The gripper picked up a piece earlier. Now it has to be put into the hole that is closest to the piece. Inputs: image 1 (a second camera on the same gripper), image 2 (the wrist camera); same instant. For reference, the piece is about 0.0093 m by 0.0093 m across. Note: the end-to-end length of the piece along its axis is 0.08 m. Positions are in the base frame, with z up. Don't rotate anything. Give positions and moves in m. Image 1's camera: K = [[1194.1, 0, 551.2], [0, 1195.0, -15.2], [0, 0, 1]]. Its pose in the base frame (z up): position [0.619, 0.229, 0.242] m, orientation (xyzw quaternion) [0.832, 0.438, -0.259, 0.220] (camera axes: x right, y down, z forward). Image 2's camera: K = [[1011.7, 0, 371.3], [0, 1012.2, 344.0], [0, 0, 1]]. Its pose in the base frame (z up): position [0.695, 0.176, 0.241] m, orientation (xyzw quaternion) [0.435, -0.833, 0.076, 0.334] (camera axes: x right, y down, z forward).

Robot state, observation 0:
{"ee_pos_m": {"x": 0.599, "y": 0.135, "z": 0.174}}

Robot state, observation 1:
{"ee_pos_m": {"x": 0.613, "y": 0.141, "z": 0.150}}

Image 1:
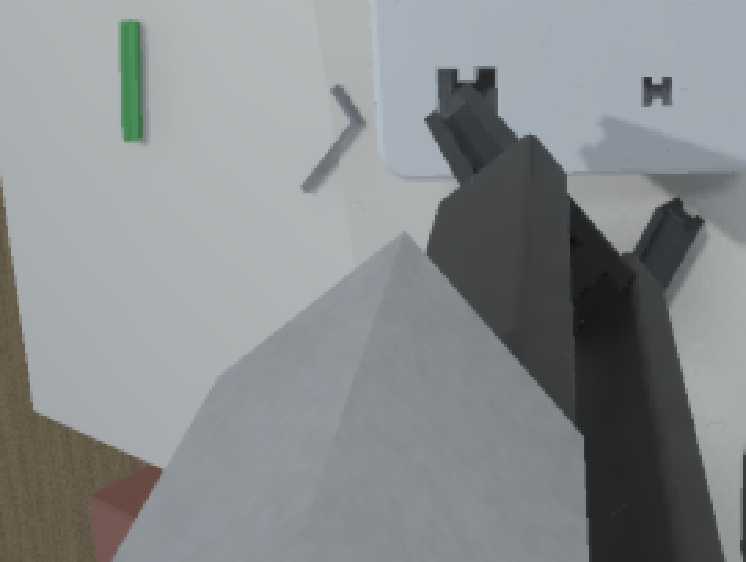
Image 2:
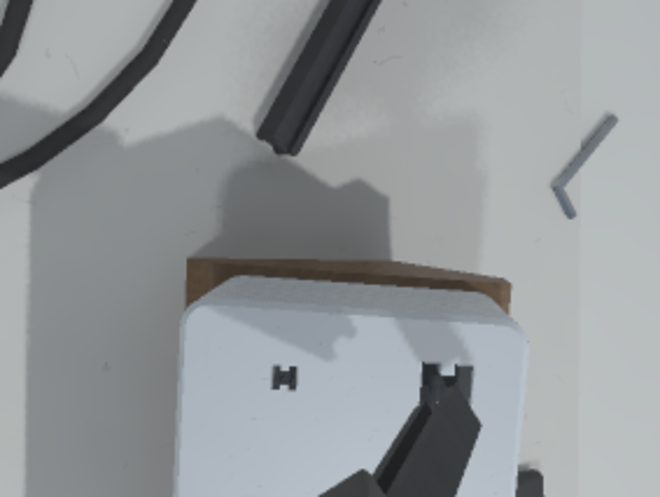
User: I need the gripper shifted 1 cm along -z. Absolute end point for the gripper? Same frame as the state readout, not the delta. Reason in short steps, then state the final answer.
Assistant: Now at {"x": 0.613, "y": 0.141, "z": 0.150}
Move by {"x": 0.000, "y": 0.000, "z": -0.010}
x: 0.613 + 0.000 = 0.613
y: 0.141 + 0.000 = 0.141
z: 0.150 - 0.010 = 0.140
=> {"x": 0.613, "y": 0.141, "z": 0.140}
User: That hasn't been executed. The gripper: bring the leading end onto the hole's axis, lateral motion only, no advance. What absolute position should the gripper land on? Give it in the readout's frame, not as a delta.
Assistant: {"x": 0.614, "y": 0.140, "z": 0.151}
